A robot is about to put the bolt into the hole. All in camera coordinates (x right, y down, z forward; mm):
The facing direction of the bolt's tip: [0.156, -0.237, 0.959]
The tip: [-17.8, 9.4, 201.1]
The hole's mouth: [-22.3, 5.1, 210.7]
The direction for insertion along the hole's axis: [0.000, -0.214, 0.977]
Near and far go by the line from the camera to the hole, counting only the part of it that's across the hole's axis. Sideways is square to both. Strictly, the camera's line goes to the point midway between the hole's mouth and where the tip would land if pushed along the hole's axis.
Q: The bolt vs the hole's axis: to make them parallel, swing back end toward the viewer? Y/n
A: yes

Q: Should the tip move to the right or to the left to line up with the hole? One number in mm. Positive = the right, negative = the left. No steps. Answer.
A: -5.0

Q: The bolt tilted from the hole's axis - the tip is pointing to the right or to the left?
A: right

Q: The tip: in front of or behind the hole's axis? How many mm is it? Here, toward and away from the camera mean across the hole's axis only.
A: 0.4 mm behind
